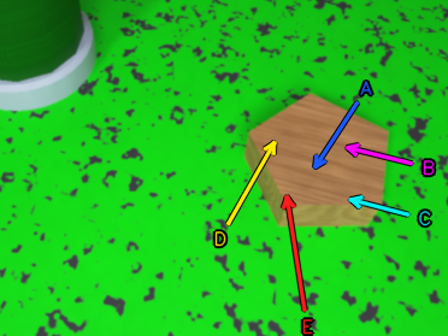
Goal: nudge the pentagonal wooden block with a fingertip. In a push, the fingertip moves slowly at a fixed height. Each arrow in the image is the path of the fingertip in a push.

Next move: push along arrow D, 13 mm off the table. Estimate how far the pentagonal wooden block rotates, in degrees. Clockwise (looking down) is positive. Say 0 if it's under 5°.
29

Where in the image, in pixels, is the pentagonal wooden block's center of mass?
(317, 162)

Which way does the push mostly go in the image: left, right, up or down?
up
